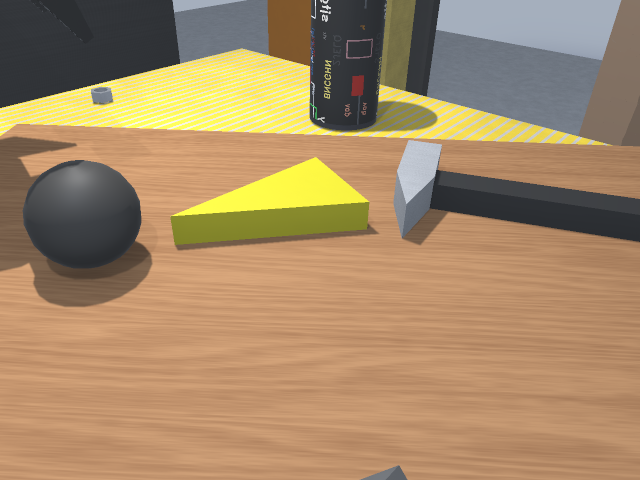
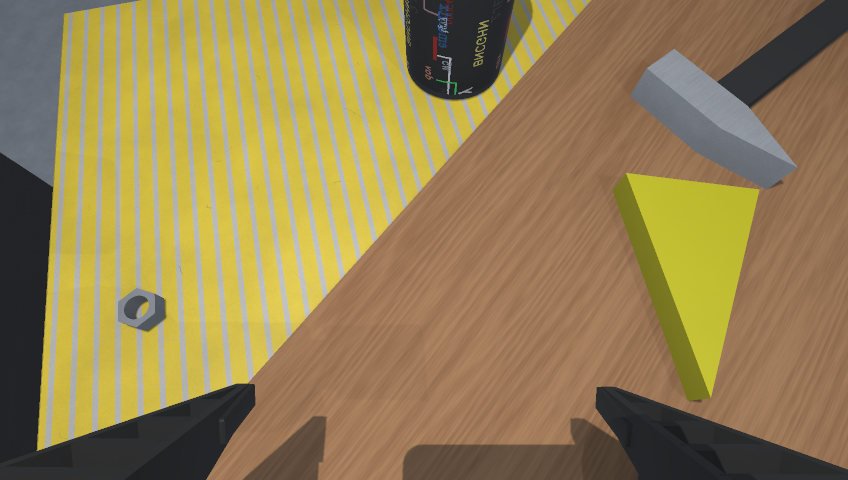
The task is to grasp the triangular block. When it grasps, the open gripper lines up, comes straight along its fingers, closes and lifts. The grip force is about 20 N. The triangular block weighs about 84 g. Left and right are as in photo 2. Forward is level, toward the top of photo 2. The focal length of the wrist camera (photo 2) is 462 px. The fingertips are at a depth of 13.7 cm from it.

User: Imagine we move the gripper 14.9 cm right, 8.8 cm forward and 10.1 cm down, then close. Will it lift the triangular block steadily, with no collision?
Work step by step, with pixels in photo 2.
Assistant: Open fingertips: (596, 244) and (773, 246)
Their height above the table: 0.7 cm
Way in: clear.
The fingers overlap it by 1.8 cm from their tips.
Width at the pads: 5.4 cm
Once gripped, the pads press on it about 15° from head-on.
Weight: about 84 g
Center of mass: (687, 251)
The pads can hold that.
Answer: Yes.

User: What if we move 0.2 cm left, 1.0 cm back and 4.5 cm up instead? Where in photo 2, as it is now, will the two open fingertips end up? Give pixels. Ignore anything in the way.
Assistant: (161, 429) and (666, 433)

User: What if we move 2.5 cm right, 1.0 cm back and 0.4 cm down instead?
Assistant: (338, 431) and (679, 434)
